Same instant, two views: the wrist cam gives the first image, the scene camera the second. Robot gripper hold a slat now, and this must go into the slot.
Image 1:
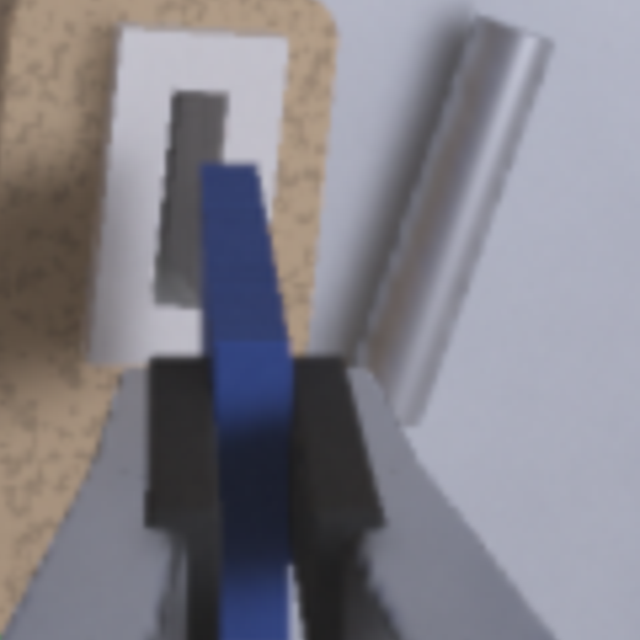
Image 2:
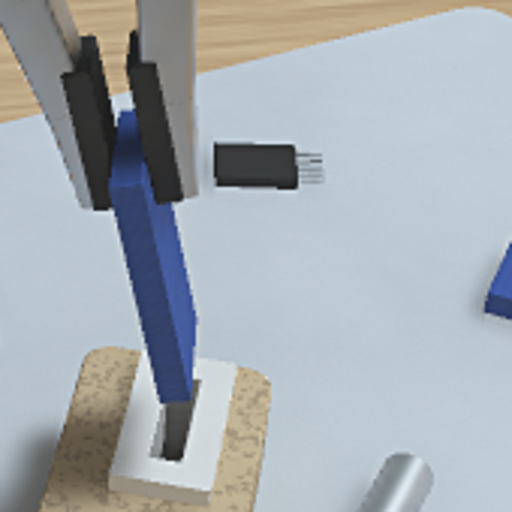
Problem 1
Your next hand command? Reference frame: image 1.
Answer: Tilt the slat's rear end 13 degrees right, pivoting on its leading end. Twist it 6 degrees clockwise, as seen from its rear end. Move the slat 3.1 mm up in the image. Then guide it straight in.
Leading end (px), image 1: (228, 276)
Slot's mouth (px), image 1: (189, 200)
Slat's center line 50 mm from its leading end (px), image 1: (248, 466)
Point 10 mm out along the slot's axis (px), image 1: (210, 224)
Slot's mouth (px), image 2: (175, 417)
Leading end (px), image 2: (178, 360)
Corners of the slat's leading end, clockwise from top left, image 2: (167, 322), (197, 319), (191, 401), (159, 404)
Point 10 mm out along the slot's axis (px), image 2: (178, 383)
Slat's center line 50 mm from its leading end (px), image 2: (135, 170)
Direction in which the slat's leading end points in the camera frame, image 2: [0.26, 0.77, 0.58]
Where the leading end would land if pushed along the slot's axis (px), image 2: (173, 426)
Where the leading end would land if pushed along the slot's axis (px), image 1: (187, 225)

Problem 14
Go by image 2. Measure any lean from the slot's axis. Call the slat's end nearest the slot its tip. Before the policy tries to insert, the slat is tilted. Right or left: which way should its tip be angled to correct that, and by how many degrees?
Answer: Left, 13 degrees
